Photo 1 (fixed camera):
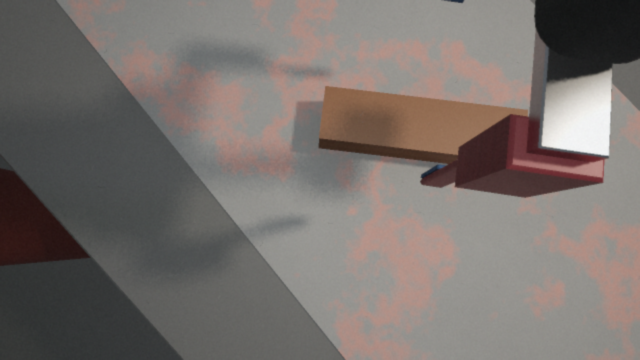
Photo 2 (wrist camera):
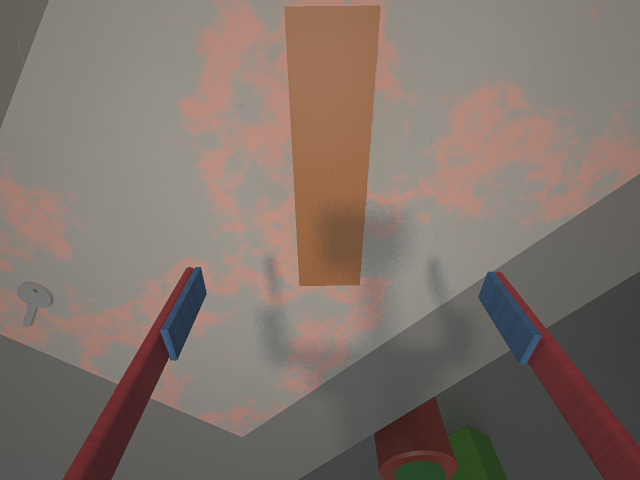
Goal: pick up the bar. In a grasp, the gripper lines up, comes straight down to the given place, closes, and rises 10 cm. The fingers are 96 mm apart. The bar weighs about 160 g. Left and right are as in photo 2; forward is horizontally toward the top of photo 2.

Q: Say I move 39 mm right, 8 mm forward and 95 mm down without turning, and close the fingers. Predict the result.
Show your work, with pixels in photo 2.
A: Open fingertips: (318, 165) and (482, 169)
Their height above the table: 10 mm
Way in: a finger hits the bar at (315, 189).
Answer: A finger hits the bar on the way in.
